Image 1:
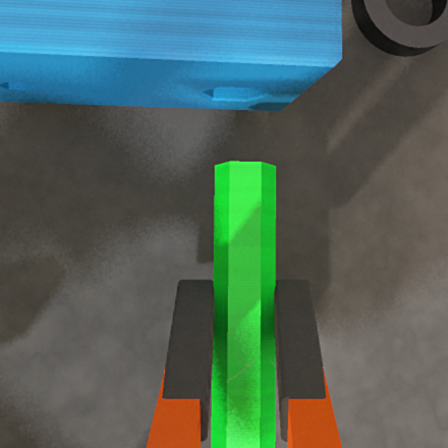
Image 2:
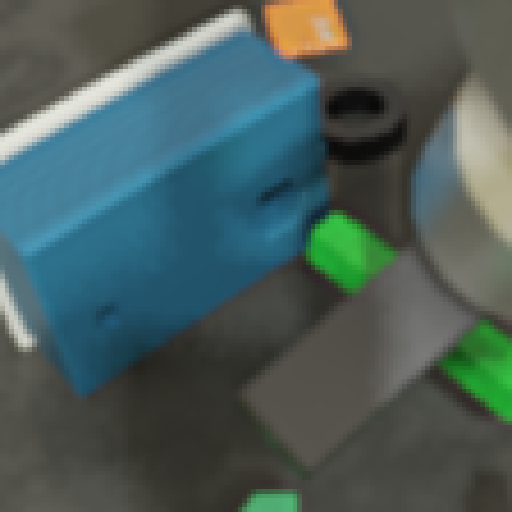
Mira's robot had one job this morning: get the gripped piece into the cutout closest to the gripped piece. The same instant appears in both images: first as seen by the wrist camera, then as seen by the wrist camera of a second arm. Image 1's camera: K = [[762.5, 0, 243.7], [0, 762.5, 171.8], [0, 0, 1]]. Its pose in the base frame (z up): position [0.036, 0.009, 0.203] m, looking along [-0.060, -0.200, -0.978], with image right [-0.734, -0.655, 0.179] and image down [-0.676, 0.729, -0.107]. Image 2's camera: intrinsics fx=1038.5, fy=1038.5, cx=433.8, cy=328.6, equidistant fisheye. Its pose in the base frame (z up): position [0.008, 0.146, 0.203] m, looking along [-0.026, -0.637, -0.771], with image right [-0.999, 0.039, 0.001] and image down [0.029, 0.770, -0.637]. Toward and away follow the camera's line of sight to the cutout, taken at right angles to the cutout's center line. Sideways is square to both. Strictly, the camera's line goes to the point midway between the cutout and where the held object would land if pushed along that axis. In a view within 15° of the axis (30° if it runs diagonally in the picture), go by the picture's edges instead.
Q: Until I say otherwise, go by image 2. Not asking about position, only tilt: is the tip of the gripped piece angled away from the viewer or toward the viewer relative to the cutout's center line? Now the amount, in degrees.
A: 2 degrees away

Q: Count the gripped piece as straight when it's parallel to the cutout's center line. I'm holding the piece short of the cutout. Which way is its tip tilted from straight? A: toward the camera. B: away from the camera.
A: B

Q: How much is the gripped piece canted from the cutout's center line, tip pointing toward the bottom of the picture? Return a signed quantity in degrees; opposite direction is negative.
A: 0

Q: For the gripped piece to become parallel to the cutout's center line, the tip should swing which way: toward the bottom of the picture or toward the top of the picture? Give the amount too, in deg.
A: 0 degrees

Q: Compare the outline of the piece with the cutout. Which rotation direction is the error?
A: Counterclockwise

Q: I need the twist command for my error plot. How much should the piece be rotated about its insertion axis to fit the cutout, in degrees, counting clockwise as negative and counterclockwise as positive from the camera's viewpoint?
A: -10°
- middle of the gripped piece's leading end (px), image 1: (245, 165)
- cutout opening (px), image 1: (234, 94)
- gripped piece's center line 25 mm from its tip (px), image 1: (244, 272)
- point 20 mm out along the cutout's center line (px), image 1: (234, 177)
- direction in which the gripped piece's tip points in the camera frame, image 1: [0.01, -0.99, 0.14]
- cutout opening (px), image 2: (278, 209)
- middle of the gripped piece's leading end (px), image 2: (330, 238)
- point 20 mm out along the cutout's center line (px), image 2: (330, 251)
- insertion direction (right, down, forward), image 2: [-0.69, -0.56, 0.46]
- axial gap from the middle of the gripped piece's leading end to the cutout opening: 17 mm
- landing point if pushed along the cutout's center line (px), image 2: (286, 203)
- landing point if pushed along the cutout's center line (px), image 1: (245, 94)
